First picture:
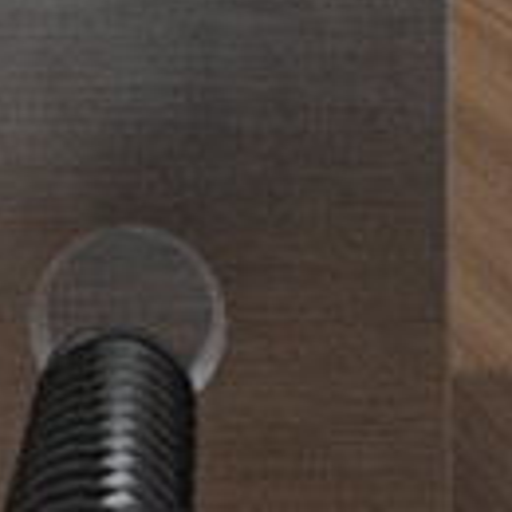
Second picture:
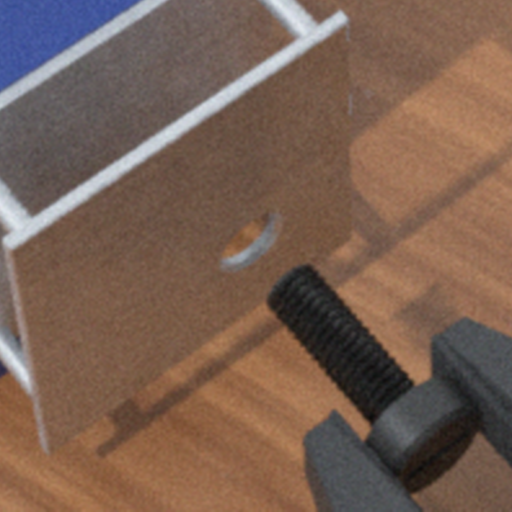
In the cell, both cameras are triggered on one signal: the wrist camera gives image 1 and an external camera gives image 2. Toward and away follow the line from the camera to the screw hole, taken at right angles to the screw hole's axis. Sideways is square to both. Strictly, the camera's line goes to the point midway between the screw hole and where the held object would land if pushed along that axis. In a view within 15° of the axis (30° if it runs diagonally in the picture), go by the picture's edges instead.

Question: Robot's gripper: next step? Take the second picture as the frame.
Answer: It's lined up and straight, so guide it straight in.
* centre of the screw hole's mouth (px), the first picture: [127, 322]
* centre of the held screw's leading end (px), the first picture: [116, 404]
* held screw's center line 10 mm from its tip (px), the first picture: [103, 488]
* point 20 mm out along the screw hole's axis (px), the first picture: [105, 473]
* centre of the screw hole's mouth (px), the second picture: [251, 242]
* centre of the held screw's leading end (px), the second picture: [289, 285]
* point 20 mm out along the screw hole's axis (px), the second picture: [315, 315]
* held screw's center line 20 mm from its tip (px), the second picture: [354, 360]
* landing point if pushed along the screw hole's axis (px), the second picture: [251, 242]
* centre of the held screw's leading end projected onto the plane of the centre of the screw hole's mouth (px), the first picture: [128, 322]
